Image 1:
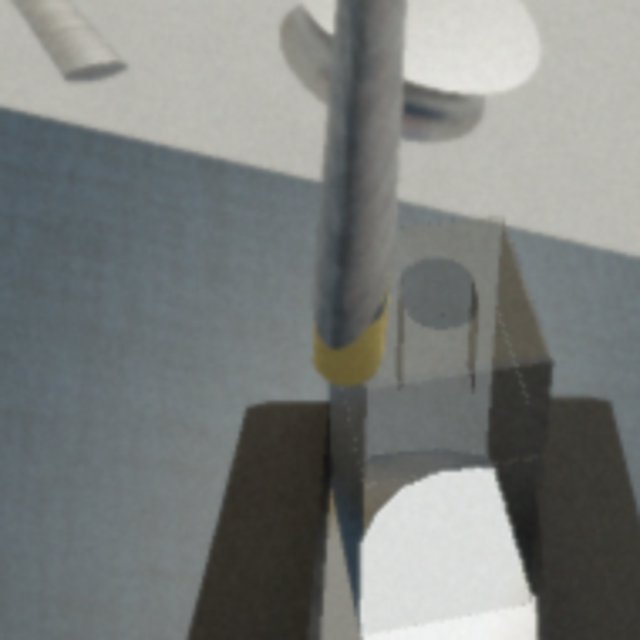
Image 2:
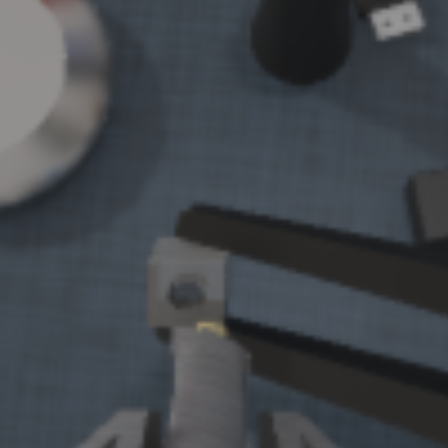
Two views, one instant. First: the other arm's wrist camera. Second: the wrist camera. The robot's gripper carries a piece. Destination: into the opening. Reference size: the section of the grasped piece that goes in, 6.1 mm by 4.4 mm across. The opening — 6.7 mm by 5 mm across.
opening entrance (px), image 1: (438, 292)
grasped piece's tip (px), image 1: (348, 349)
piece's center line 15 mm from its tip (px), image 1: (360, 174)
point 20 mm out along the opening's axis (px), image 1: (450, 53)
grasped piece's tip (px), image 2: (210, 334)
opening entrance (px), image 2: (186, 295)
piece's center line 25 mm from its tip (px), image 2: (210, 370)
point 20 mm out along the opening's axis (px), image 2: (178, 323)
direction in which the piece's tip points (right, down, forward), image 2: [-0.01, -0.25, 0.97]
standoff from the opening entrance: 0.7 mm
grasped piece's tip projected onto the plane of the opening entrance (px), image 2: (211, 333)
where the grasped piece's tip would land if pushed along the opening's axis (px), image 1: (348, 357)

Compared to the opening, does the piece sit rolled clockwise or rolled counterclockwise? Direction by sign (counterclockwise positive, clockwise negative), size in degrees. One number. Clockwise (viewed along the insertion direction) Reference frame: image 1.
-19

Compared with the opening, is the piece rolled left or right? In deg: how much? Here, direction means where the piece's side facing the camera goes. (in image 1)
19° left

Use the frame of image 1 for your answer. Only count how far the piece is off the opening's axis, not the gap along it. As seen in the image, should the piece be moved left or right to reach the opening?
Right

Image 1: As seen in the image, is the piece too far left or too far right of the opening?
Too far left

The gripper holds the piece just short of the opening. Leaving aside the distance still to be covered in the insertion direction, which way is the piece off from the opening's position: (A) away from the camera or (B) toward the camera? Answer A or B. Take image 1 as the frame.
B

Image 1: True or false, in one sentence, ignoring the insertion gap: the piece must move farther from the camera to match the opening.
True, it must move farther from the camera.

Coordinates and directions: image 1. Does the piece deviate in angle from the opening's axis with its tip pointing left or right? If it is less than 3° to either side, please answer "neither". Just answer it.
neither

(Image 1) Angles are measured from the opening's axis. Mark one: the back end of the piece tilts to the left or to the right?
right

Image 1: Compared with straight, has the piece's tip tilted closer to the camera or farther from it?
Farther from the camera.

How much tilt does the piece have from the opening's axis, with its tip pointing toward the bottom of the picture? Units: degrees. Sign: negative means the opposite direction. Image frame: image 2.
1

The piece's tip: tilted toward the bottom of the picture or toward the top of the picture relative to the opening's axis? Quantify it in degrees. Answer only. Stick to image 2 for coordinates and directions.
1° down
